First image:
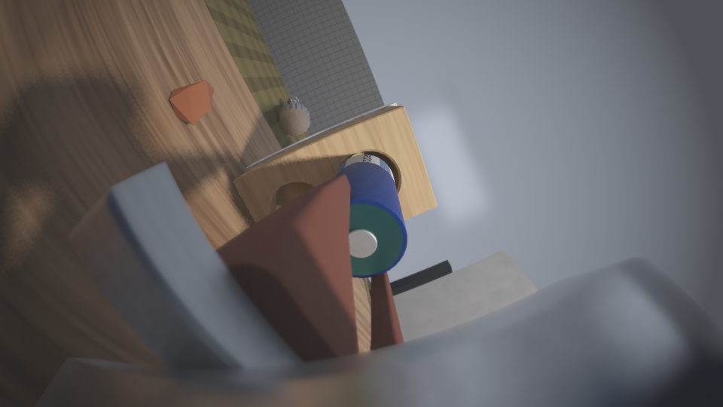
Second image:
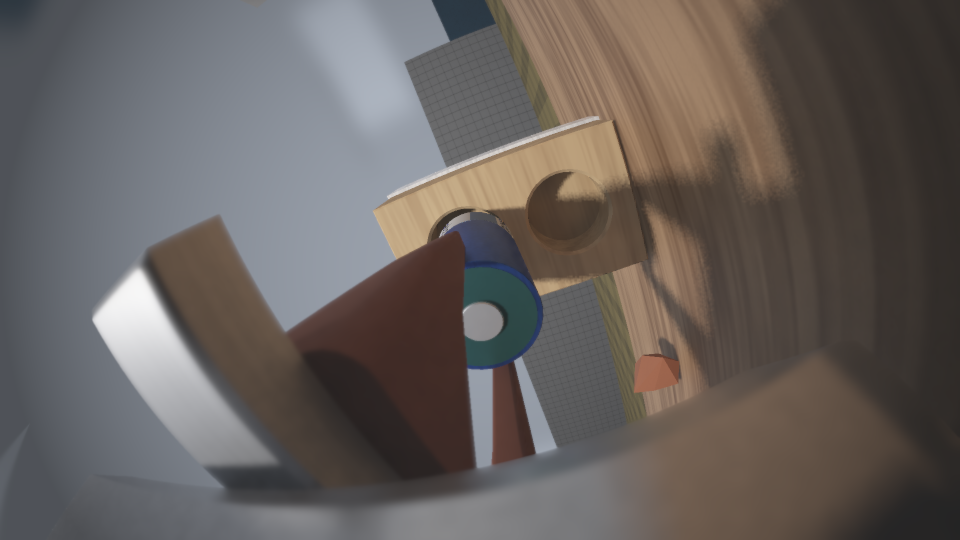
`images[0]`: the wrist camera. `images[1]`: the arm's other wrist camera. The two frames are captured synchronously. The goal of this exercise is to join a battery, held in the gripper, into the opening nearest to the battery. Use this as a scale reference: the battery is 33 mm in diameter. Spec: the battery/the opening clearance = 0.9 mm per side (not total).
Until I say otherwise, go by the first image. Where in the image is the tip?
(364, 183)
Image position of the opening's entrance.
(369, 181)
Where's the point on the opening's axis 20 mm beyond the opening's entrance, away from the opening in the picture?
(373, 193)
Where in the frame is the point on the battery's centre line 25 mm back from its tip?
(363, 201)
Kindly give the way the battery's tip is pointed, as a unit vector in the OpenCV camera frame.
[0.03, -0.41, 0.91]
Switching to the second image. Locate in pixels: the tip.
(476, 249)
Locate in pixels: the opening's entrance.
(469, 248)
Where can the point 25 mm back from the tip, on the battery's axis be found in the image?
(477, 271)
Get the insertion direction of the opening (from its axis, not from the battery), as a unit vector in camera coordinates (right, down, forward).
[0.07, -0.41, 0.91]
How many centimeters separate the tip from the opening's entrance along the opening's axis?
0.2 cm
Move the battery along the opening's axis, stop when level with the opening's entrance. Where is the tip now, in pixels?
(476, 248)
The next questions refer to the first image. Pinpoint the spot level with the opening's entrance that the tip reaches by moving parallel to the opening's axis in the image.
(364, 182)
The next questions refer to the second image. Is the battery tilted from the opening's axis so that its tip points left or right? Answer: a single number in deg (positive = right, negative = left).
-4.9
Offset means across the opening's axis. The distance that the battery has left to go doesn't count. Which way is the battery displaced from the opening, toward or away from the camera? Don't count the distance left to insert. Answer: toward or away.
toward
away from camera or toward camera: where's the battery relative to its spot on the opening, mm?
toward camera, 1 mm
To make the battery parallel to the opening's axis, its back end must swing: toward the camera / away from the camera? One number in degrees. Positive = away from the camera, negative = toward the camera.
4.5
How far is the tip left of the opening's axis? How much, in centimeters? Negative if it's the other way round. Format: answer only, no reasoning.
-0.3
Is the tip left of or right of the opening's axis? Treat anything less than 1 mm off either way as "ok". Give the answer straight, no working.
Right
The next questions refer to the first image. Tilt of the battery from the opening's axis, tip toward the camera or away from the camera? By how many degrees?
1.4 degrees toward
